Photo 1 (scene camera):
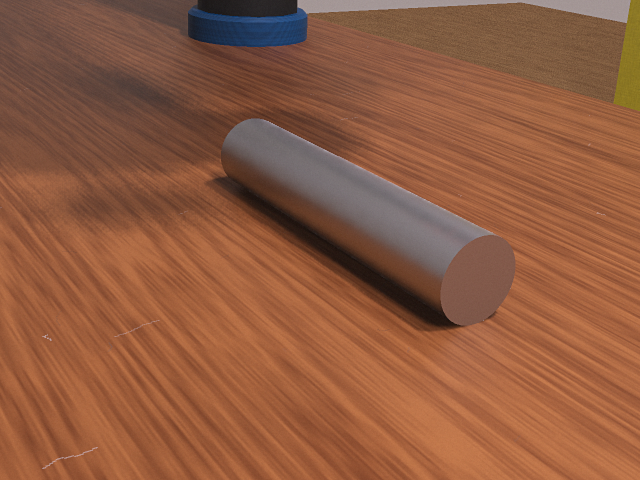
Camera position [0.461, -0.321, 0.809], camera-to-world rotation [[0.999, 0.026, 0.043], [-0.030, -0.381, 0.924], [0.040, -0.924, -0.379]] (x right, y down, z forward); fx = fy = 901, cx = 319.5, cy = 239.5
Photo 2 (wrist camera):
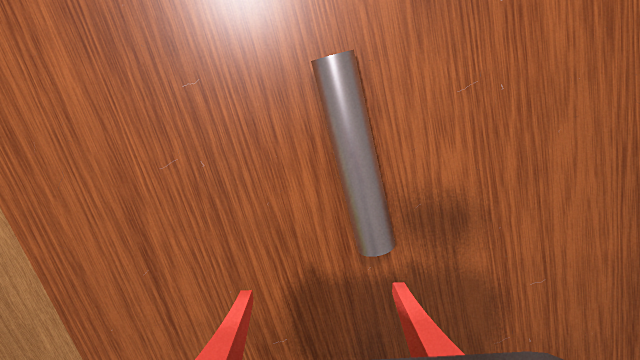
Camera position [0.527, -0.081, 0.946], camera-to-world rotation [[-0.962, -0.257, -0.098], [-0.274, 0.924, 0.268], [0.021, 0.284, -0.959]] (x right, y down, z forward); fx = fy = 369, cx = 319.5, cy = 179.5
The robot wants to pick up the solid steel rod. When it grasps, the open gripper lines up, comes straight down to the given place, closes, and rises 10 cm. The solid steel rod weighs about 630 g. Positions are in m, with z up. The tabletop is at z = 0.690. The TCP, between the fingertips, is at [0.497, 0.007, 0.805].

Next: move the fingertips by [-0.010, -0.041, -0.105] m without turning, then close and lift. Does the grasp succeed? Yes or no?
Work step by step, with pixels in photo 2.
Open fingertips: [304, 157] and [393, 153]
Their height above the table: 0.010 m
Way in: clear.
The fingers overlap it by 0.018 m from their tips.
Width at the pads: 0.028 m
Once gripped, the pads press on it about 10° from head-on.
Weight: about 630 g
Center of mass: [356, 158], 0.002 m horizontally from the middle of where it's gripped
The pads can hold that.
Answer: Yes

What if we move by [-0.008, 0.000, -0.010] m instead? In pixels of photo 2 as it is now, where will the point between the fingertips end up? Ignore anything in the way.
[339, 283]
